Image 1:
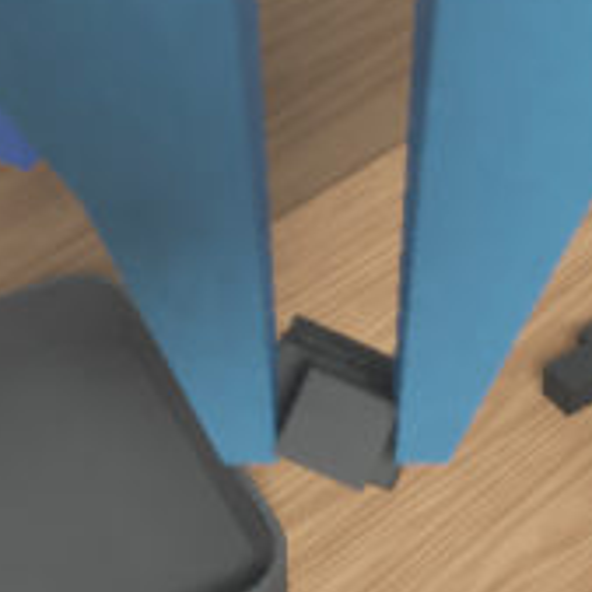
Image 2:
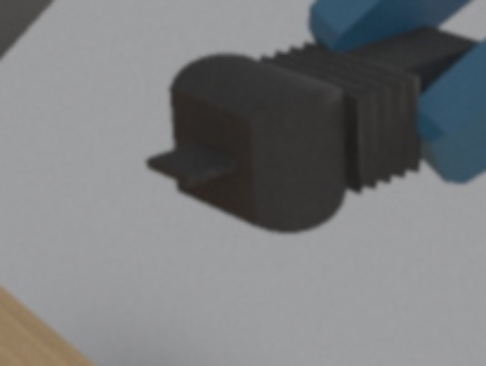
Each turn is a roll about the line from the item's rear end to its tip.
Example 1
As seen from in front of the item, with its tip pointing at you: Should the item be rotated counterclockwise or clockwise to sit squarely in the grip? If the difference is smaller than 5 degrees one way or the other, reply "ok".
Clockwise
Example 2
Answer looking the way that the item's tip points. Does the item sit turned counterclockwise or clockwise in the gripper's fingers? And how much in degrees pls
24.0 degrees clockwise
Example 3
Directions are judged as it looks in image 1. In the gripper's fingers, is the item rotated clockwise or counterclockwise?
Clockwise
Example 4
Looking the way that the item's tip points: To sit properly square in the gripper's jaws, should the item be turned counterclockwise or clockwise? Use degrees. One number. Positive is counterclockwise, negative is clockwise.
24.0
